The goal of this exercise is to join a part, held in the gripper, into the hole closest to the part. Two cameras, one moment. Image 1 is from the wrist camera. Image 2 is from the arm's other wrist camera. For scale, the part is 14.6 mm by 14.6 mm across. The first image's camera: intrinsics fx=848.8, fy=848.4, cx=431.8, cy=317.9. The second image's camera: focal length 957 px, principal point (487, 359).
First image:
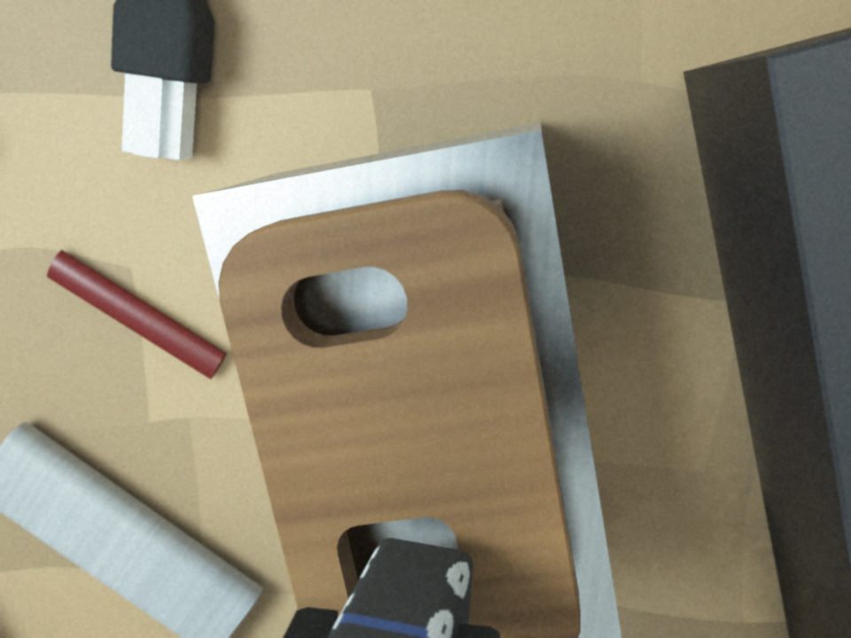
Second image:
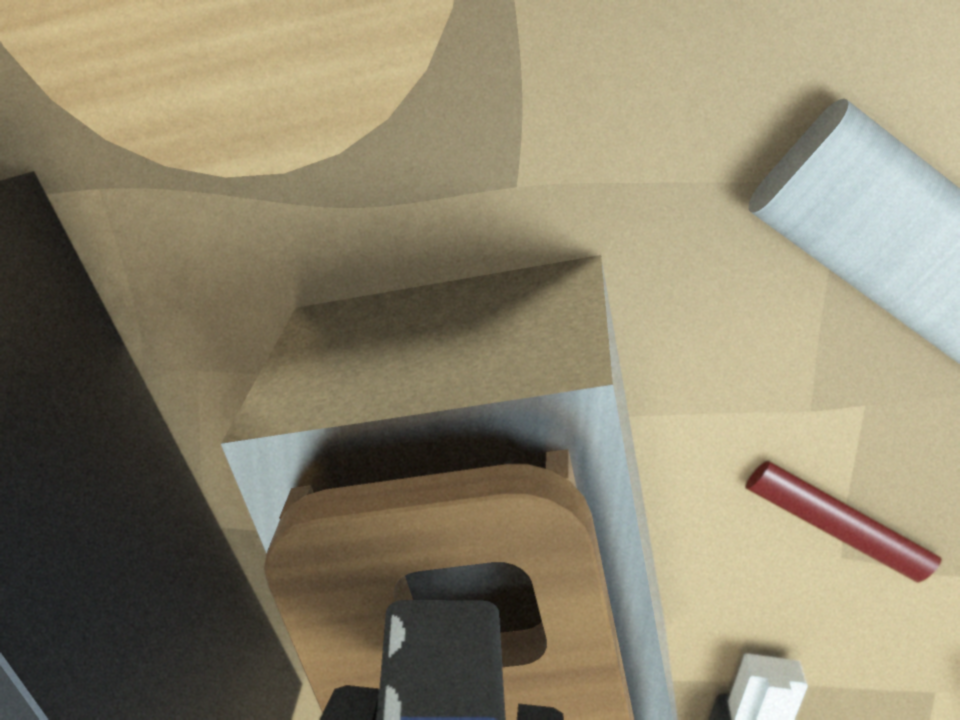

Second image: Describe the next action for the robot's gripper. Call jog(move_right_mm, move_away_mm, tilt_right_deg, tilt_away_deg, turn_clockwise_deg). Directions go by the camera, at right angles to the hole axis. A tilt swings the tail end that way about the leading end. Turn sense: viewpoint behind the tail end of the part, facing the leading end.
jog(3.5, -1.2, -6, 2, -15)
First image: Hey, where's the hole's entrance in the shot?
(402, 576)
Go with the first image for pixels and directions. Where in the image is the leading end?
(422, 586)
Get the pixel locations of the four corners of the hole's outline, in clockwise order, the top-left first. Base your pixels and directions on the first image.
(331, 528), (451, 514), (473, 623), (356, 635)
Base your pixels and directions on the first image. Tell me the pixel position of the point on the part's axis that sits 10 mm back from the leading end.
(406, 627)
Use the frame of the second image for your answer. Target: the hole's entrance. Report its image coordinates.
(471, 619)
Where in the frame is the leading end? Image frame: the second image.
(441, 642)
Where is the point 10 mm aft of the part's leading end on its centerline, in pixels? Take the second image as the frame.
(441, 702)
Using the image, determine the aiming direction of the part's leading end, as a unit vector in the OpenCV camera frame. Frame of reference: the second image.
[-0.04, -0.46, 0.89]
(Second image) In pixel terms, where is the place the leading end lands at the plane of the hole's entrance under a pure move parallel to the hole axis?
(444, 622)
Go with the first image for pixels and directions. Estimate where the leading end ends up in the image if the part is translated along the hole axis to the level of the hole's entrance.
(425, 573)
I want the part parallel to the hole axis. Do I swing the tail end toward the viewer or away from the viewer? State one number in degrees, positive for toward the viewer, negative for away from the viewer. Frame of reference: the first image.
+3
